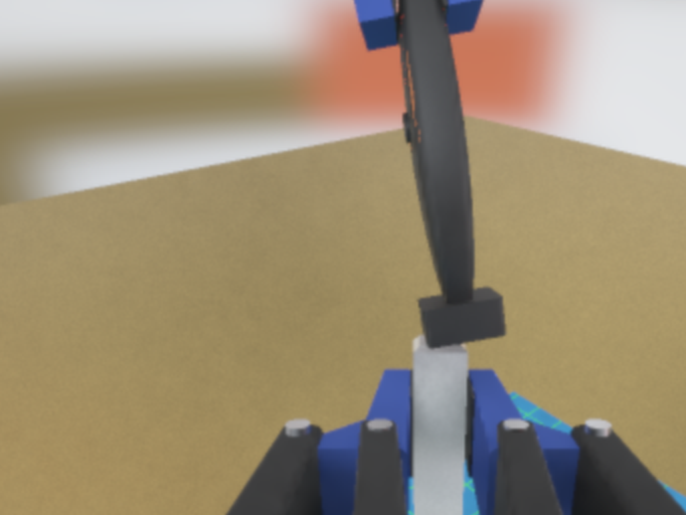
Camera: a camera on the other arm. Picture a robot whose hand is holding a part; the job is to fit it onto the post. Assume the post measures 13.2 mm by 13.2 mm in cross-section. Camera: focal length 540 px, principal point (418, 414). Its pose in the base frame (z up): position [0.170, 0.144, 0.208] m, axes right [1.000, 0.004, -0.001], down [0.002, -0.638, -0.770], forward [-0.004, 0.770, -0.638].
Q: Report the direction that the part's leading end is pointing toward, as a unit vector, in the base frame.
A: [0.16, -0.31, -0.94]
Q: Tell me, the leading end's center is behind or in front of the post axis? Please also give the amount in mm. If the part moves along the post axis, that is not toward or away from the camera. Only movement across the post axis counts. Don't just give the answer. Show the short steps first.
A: Leading end at (462, 334), post at (439, 340)
Gap along the axis ≈ 1.7 mm
Pushed straight on, it lands at (462, 340)
Its miss has a component of 0.4 px toward the viewer
Scale that way ≈ 0.98 px/mm
Offset = 0.4 / 0.98 = 0.4 mm
Answer: in front, 0.4 mm
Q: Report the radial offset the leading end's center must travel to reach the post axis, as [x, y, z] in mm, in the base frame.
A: [-5.6, 0.7, -0.2]
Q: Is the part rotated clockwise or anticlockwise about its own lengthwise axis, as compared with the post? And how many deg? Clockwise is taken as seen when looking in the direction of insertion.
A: anticlockwise, 4 degrees
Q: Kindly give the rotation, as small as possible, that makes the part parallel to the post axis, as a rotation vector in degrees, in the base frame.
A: [0, 9, -3]
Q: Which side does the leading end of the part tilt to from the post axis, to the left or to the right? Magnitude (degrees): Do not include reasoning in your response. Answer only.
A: right, 9 degrees
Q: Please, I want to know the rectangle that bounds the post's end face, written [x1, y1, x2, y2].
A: [419, 335, 461, 345]
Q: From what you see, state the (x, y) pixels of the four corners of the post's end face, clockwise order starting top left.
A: (419, 335), (458, 335), (461, 345), (419, 345)
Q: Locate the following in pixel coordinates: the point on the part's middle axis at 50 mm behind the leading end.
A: (432, 109)
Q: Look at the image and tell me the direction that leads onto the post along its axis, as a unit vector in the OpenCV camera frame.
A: [0.00, 0.93, 0.37]
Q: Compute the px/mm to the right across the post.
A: 4.0
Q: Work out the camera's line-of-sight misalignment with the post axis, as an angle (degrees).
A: 76 degrees
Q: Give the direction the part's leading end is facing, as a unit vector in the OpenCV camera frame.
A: [0.16, 0.92, 0.36]
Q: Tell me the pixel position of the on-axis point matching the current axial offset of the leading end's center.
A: (439, 333)
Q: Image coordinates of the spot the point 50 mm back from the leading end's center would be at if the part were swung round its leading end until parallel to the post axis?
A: (469, 105)
